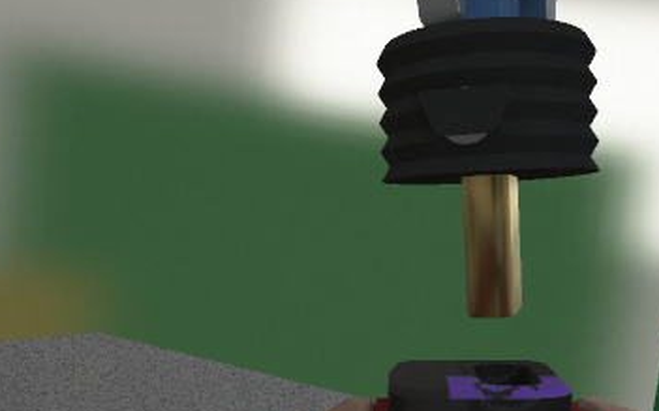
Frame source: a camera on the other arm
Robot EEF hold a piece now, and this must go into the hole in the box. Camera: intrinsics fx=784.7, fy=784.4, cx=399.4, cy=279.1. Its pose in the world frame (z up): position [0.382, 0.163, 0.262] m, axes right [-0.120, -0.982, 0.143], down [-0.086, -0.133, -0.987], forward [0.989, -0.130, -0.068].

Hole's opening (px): (506,374)
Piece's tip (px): (495,312)
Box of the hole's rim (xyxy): [473, 364, 542, 385]
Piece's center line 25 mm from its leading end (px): (489,169)
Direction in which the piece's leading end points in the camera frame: [0.05, 1.00, 0.08]
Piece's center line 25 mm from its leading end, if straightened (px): (496,169)
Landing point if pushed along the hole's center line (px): (495,373)
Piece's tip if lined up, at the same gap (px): (507,312)
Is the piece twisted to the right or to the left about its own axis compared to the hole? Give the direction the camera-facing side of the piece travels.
Left
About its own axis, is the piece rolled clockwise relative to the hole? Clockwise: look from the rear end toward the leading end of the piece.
Yes
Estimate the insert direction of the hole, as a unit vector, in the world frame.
[-0.01, -0.14, -0.99]
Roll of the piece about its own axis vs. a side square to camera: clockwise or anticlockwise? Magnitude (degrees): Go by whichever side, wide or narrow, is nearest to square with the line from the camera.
Clockwise, 9°
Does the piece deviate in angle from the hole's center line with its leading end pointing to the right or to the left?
Right
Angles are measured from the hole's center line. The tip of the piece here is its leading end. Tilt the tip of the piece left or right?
Left
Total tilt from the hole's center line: 3°
